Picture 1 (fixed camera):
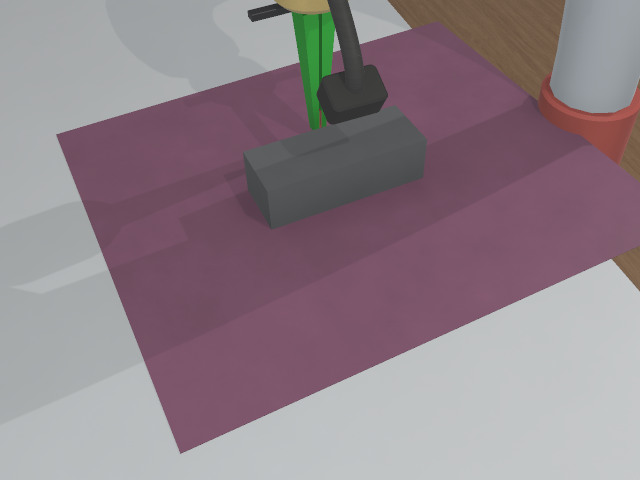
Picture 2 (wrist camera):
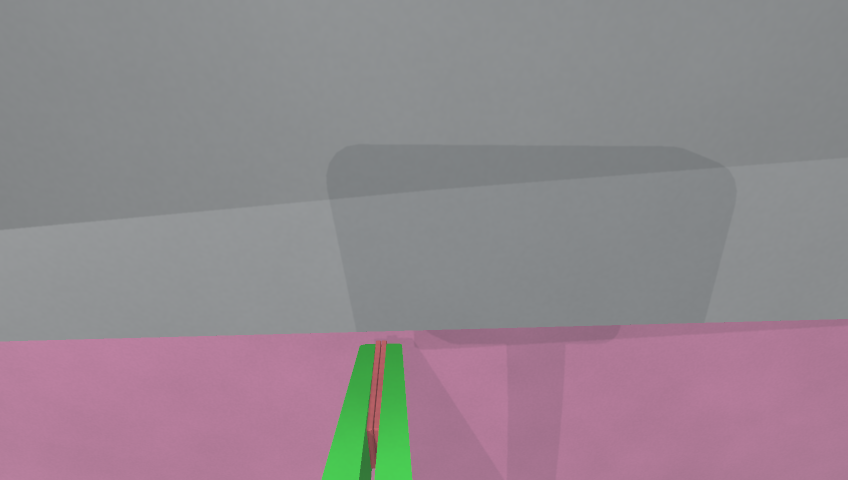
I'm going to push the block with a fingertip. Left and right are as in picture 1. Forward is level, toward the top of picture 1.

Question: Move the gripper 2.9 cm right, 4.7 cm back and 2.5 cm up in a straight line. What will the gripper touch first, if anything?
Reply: The block
